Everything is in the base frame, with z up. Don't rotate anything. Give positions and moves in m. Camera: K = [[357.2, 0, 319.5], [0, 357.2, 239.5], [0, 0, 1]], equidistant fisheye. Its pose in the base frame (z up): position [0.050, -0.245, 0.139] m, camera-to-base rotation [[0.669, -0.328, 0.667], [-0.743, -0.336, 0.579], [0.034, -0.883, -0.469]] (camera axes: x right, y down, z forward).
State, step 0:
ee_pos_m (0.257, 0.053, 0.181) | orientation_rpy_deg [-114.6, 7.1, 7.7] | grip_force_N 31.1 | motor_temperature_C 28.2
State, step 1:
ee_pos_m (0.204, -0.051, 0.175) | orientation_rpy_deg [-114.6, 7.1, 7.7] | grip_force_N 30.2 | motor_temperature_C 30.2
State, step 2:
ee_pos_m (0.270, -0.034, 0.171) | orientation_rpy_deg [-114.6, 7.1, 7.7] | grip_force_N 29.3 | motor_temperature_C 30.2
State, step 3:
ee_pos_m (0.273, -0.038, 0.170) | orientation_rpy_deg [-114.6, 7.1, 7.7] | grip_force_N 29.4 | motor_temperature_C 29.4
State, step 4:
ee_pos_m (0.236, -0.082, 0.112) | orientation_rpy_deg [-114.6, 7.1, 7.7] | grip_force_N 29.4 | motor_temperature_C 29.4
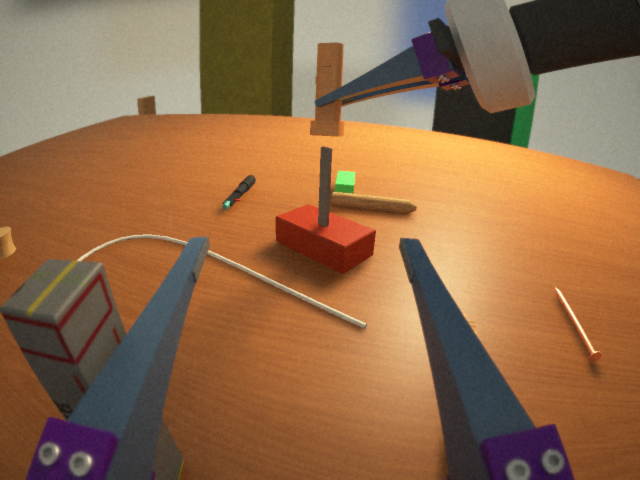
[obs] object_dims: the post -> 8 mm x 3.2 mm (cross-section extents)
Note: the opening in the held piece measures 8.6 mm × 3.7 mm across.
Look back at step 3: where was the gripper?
(0.273, -0.038, 0.170)
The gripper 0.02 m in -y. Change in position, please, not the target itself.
(0.000, -0.020, 0.000)
